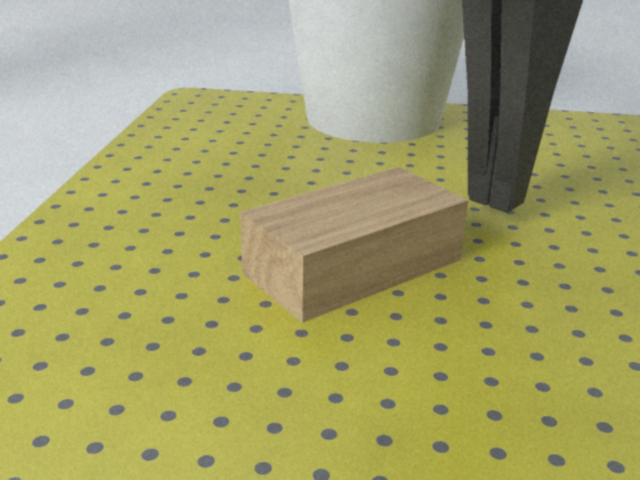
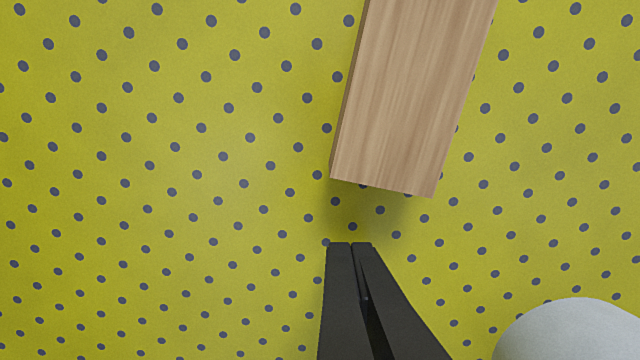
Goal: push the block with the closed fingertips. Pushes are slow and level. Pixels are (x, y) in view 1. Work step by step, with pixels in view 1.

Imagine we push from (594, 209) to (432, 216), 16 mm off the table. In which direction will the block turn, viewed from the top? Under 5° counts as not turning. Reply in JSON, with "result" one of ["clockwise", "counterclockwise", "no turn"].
Center of mass: (355, 237)
Looking along the push, its line passes 1 mm left of the center of mass.
That leaves almost no lever to turn it.
Answer: {"result": "no turn"}
